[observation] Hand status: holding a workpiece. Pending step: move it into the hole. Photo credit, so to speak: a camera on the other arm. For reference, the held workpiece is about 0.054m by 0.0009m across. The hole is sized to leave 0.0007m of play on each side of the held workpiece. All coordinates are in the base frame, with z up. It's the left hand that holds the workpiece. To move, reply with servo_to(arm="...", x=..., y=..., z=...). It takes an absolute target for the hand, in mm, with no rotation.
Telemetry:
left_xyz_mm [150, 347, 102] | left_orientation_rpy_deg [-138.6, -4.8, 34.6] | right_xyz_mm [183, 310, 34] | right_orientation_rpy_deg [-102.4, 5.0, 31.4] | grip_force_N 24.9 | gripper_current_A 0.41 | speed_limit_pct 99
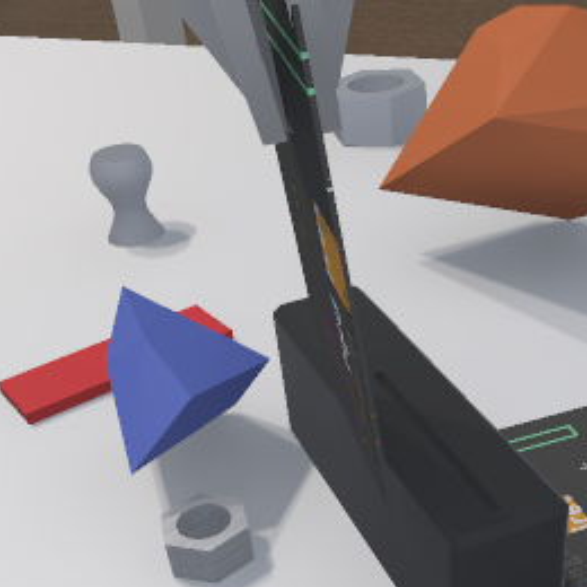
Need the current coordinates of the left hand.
[150, 347, 102]

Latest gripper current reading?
0.41 A

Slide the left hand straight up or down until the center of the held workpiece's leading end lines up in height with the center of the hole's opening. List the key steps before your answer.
Now at [150, 347, 102]
Move by [0, 0, -4]
x: 150 + 0 = 150
y: 347 + 0 = 347
z: 102 - 4 = 98
Final answer: servo_to(arm="left", x=150, y=347, z=98)
